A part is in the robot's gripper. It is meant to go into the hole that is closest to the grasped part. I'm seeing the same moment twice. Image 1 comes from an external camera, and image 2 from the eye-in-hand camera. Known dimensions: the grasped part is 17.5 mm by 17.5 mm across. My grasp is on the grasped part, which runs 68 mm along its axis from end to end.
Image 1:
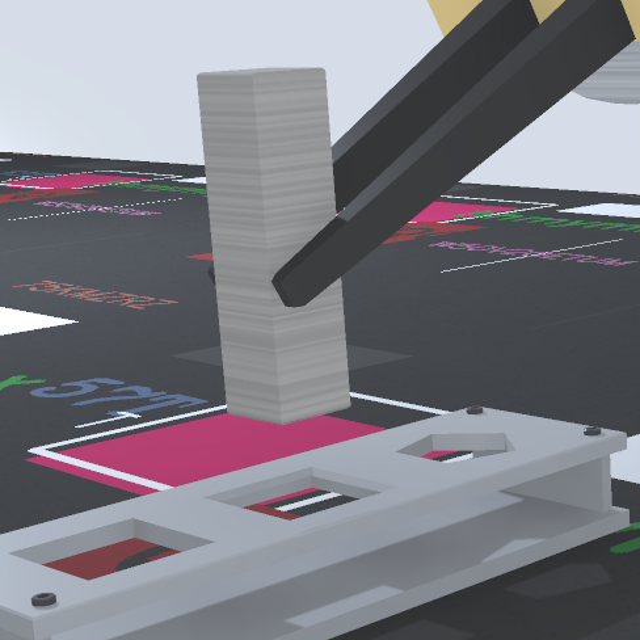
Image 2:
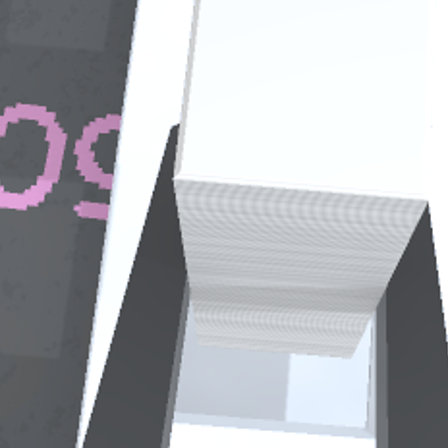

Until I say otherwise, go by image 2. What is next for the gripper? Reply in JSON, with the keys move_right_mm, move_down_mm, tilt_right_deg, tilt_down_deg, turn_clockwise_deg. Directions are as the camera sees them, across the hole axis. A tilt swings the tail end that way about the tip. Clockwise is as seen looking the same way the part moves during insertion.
{"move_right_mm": -0.2, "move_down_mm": 1.3, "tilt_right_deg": 0, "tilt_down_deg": 0, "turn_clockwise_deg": 0}
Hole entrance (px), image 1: (301, 492)
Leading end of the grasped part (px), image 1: (289, 411)
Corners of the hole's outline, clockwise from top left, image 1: (212, 497), (310, 469), (389, 487), (291, 517)
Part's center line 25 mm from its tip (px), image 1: (279, 289)
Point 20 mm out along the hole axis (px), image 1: (293, 397)
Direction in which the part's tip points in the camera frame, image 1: [0.04, 0.98, 0.22]
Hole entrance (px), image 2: (275, 315)
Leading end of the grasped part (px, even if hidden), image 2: (281, 276)
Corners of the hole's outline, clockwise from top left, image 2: (187, 210), (379, 226), (368, 426), (165, 410)
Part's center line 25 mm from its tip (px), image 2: (288, 222)
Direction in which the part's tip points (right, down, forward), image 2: [-0.05, 0.42, 0.91]
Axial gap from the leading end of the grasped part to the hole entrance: 17.3 mm
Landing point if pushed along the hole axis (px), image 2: (277, 304)
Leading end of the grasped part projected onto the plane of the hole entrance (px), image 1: (295, 493)
